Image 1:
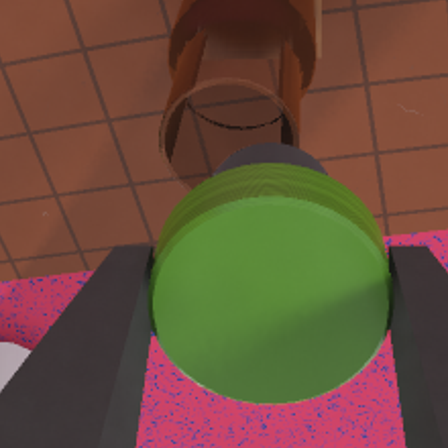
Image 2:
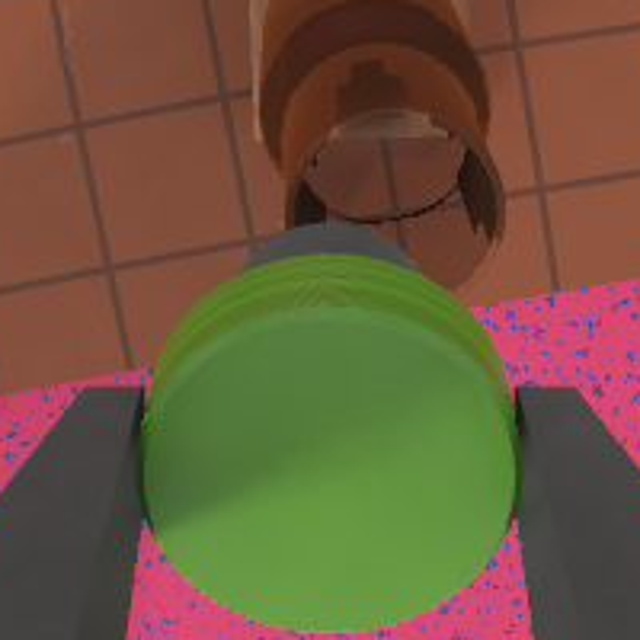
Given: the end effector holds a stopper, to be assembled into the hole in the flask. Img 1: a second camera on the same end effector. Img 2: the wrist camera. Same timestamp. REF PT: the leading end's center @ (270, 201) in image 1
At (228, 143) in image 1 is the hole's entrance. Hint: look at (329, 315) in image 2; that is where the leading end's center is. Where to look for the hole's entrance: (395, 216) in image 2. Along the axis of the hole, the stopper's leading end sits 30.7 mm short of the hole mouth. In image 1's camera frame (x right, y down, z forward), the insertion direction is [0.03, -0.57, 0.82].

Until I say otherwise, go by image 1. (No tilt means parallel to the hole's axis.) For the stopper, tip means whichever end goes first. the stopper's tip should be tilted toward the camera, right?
yes
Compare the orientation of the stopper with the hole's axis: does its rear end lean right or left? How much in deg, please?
1° right
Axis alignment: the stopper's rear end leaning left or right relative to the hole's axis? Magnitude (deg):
1° right
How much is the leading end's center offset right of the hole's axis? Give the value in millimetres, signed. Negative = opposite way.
10.2
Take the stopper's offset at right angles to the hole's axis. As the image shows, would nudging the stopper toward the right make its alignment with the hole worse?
Yes
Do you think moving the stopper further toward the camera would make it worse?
Yes
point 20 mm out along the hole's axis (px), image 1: (222, 185)
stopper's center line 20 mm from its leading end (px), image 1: (270, 250)
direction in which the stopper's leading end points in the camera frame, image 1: [0.00, -0.53, 0.85]
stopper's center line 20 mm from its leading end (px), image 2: (329, 392)
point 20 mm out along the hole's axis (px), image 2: (405, 267)
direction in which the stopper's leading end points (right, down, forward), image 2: [0.00, -0.53, 0.85]
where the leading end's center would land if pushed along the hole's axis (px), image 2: (323, 230)
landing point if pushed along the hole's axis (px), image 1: (274, 135)
